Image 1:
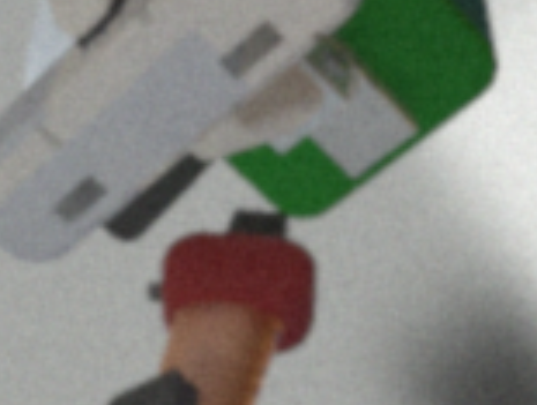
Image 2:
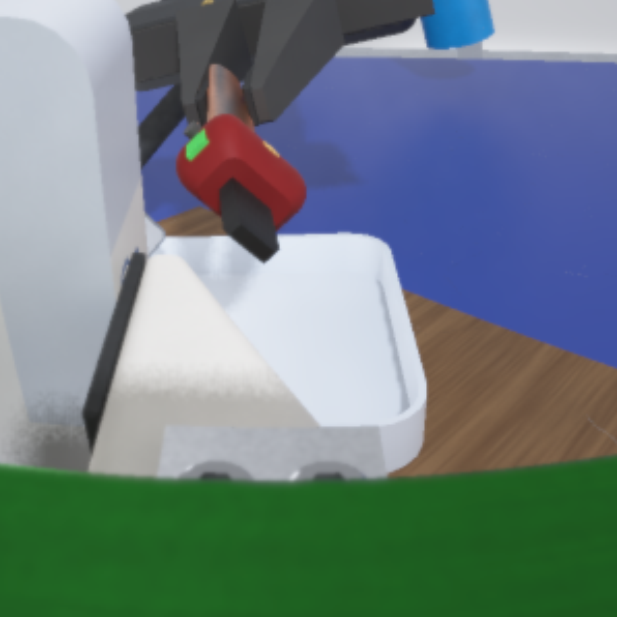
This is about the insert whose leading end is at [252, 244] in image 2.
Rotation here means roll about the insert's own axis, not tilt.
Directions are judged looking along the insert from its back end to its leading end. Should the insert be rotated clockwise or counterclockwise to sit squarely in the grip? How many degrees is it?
31° counterclockwise
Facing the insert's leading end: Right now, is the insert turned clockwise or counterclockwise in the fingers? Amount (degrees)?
31° counterclockwise
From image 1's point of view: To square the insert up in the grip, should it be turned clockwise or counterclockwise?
Counterclockwise
